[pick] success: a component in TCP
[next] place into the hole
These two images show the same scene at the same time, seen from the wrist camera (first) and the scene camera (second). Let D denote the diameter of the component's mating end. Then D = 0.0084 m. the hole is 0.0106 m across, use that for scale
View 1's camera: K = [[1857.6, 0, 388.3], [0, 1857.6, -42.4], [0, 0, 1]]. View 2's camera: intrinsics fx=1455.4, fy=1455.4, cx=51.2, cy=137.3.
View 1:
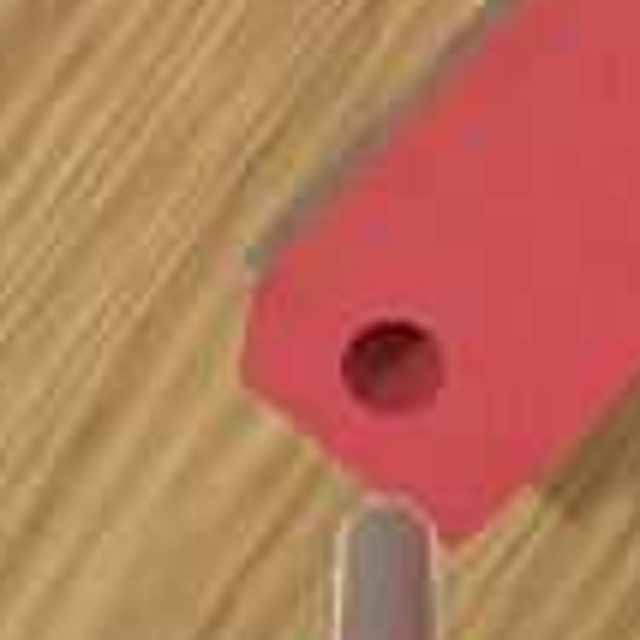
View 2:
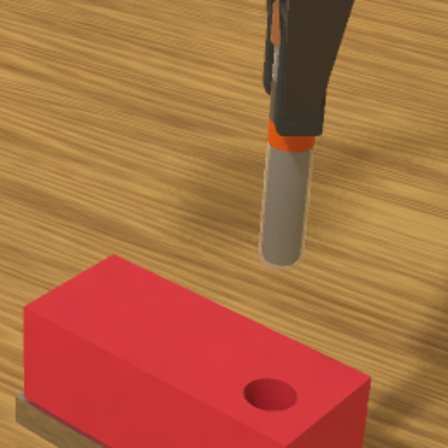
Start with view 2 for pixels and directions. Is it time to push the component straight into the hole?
Yes. It's lined up and straight, so push it straight in.
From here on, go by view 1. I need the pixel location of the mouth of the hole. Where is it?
(393, 368)
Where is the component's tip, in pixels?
(387, 534)
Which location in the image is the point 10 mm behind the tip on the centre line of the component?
(387, 603)
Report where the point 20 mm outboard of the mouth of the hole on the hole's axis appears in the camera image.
(394, 470)
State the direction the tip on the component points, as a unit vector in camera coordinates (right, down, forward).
[0.00, -0.25, 0.97]
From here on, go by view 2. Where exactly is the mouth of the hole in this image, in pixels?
(270, 394)
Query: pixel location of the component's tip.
(280, 260)
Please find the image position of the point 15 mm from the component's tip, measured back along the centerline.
(286, 189)
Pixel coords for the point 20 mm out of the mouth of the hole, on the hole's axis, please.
(277, 309)
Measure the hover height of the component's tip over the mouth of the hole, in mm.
31
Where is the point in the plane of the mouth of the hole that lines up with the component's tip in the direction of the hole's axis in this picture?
(268, 396)
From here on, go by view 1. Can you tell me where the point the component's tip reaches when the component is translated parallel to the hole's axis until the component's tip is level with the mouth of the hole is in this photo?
(387, 363)
